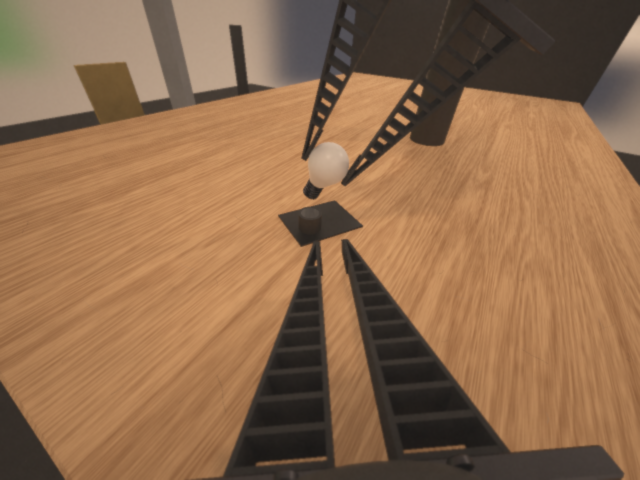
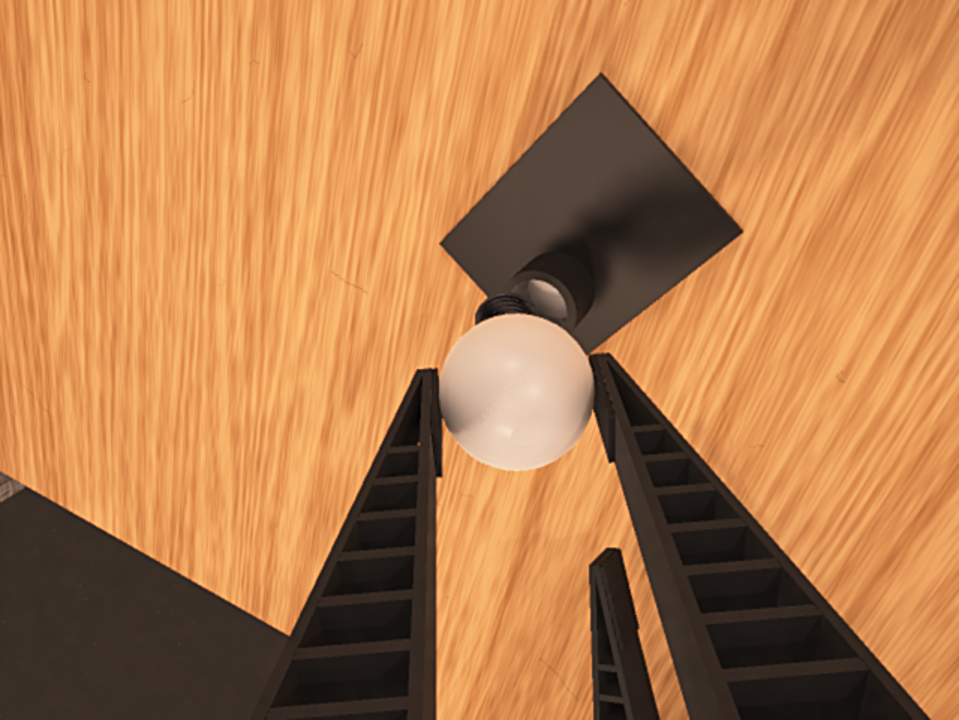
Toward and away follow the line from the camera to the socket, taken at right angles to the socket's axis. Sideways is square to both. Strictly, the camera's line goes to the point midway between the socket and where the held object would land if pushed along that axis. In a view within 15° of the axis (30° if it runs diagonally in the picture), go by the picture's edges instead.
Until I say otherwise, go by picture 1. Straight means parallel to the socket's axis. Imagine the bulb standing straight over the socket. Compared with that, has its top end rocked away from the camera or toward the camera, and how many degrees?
Toward the camera, 12 degrees.
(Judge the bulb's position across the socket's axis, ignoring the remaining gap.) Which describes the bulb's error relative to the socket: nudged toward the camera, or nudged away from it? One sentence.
It's nudged away from the camera.
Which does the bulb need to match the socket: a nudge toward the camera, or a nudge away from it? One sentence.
It needs a nudge toward the camera.
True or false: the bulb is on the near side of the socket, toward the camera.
False
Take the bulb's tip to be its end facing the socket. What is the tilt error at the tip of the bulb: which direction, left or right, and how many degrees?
Left, 24°
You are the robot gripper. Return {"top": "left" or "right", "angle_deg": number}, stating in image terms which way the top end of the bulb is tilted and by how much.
{"top": "right", "angle_deg": 24}
